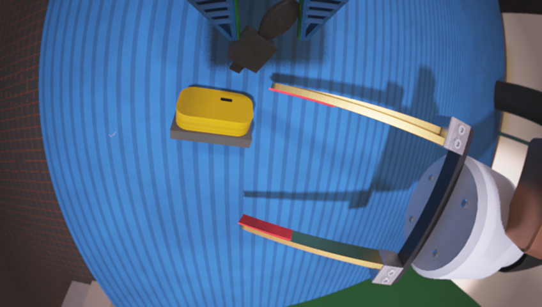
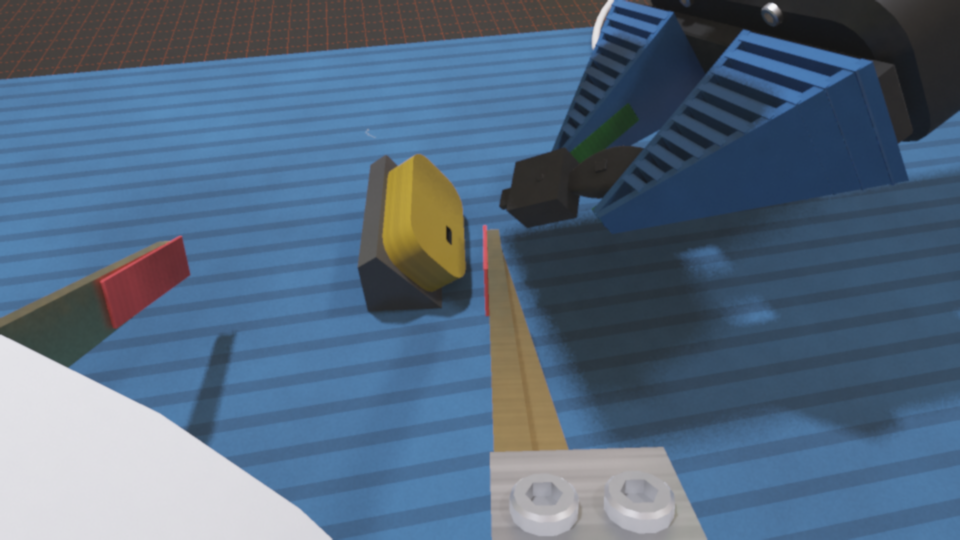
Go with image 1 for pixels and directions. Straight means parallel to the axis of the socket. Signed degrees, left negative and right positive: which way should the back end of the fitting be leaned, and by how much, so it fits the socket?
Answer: -21°
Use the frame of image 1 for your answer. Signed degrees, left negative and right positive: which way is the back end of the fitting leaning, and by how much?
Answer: +21°
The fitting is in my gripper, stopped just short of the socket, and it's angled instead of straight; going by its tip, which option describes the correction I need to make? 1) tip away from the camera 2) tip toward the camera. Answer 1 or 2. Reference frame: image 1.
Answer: 1
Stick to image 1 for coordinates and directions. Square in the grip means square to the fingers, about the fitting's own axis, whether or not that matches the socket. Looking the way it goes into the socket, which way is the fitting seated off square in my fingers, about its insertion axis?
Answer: Counterclockwise
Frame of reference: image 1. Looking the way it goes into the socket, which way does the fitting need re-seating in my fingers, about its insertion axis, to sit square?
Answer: Clockwise
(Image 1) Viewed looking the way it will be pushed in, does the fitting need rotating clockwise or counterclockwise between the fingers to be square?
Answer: clockwise
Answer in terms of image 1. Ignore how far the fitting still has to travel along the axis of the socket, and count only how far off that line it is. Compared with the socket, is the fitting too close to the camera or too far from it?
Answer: Too close
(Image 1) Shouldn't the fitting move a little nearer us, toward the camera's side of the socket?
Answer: No
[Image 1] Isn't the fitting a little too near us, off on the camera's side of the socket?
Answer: Yes
